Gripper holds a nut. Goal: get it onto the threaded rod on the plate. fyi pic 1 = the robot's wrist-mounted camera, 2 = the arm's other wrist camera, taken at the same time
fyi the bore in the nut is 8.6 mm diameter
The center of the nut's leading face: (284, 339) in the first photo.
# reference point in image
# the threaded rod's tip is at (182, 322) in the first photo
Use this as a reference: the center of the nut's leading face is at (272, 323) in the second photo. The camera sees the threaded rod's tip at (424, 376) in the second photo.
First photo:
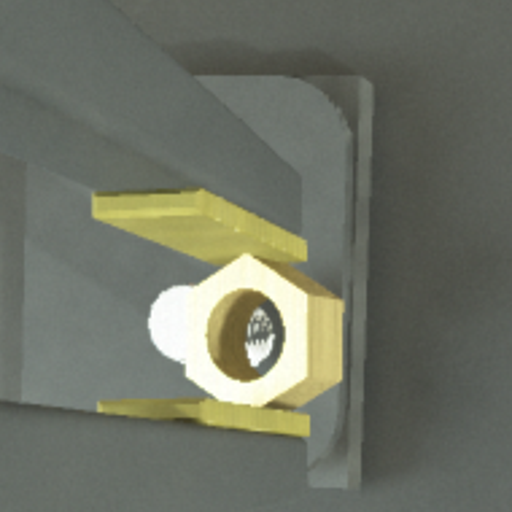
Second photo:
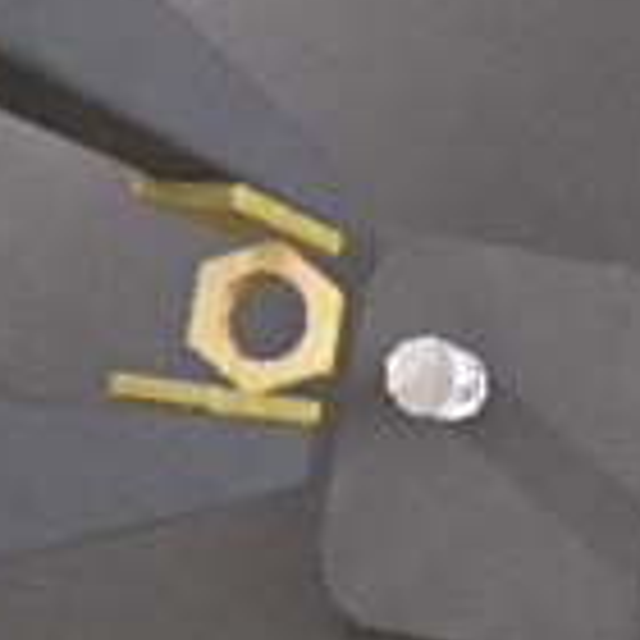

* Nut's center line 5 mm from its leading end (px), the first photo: (255, 336)
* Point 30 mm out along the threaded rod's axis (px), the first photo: (24, 286)
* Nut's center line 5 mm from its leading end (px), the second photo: (265, 318)
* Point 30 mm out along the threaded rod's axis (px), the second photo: (350, 353)
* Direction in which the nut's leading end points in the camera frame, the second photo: [-0.08, -0.05, 1.00]
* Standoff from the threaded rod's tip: 7.7 mm
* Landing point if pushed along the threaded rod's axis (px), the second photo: (294, 330)
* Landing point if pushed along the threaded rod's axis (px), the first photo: (314, 346)
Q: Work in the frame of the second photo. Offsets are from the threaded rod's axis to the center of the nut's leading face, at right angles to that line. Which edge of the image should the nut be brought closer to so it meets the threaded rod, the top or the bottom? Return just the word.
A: bottom
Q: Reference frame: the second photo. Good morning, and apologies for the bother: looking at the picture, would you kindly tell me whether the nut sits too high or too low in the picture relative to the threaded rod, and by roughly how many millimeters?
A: Too high, by 4.7 mm
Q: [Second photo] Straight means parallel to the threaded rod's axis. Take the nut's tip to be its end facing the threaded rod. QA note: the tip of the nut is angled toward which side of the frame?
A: Left
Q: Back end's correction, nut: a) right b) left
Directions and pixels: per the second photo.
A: b
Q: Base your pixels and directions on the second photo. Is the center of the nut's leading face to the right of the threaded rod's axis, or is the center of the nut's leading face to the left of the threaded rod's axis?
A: Left
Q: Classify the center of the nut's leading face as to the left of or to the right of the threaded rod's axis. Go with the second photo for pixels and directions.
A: Left
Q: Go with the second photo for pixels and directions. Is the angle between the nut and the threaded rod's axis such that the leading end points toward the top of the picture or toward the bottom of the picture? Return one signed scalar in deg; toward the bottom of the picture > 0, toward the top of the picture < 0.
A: 0
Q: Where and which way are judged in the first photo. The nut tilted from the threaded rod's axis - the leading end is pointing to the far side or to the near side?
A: Near side
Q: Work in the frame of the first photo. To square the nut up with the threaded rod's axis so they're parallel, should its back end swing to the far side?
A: No
